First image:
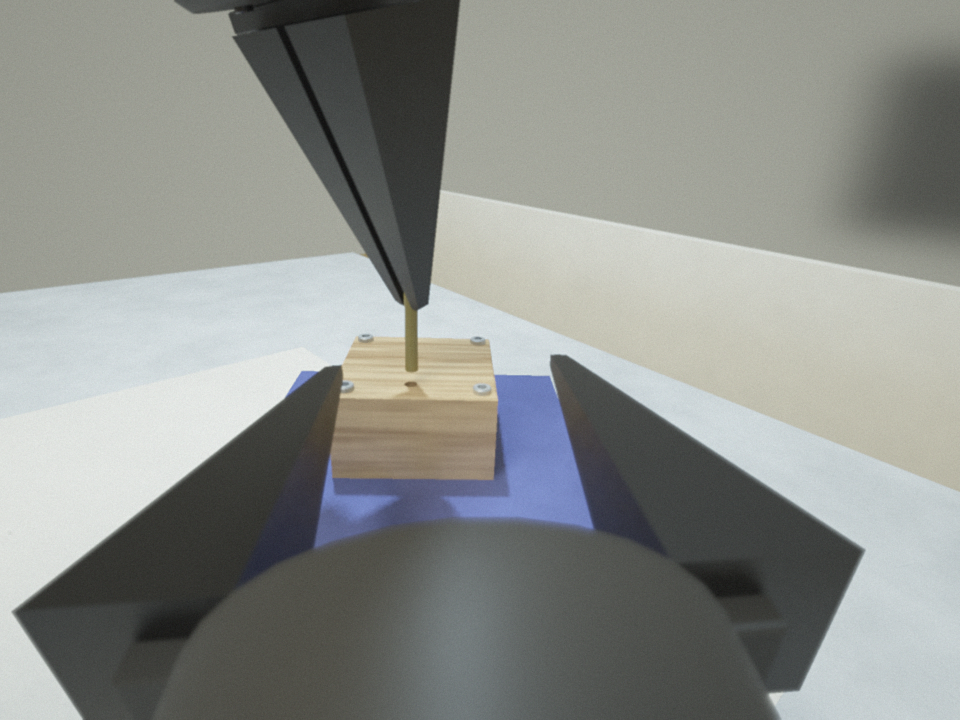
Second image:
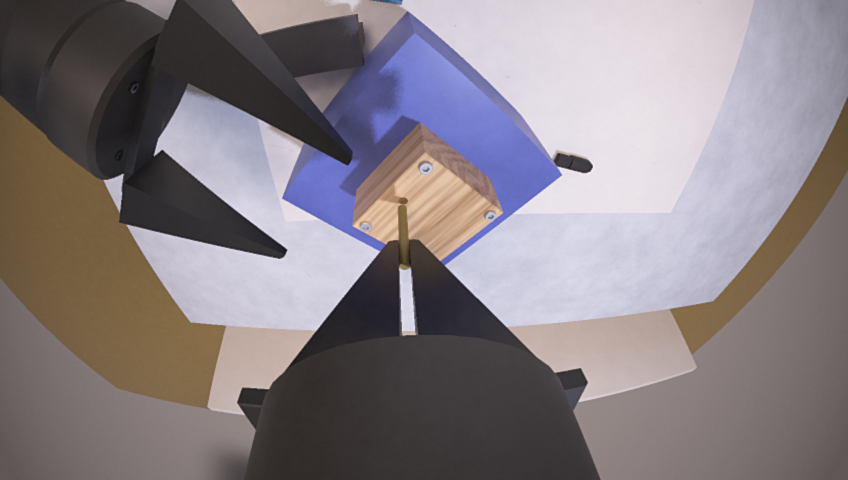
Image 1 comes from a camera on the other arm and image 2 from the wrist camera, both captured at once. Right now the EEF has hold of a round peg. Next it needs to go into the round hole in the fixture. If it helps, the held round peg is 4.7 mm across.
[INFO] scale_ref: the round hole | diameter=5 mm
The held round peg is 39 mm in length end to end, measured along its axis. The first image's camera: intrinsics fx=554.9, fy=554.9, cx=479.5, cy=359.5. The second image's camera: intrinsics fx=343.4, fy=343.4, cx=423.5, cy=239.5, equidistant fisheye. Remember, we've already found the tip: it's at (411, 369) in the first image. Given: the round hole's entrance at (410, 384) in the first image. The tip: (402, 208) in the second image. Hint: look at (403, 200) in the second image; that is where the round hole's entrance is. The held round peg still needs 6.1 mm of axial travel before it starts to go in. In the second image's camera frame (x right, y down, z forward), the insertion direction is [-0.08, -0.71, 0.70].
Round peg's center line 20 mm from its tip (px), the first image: (411, 317)
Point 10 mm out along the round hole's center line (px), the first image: (410, 359)
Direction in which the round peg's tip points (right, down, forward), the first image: [-0.04, 0.92, 0.39]
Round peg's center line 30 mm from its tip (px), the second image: (404, 251)
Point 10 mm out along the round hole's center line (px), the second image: (403, 213)
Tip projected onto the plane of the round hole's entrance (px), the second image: (401, 200)
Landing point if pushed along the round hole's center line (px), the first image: (411, 384)

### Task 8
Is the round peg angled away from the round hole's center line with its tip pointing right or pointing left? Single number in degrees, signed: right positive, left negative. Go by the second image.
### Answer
0.0

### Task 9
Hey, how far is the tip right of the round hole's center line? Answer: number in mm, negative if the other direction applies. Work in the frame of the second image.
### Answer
-1

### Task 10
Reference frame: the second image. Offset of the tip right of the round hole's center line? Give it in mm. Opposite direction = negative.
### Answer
-1
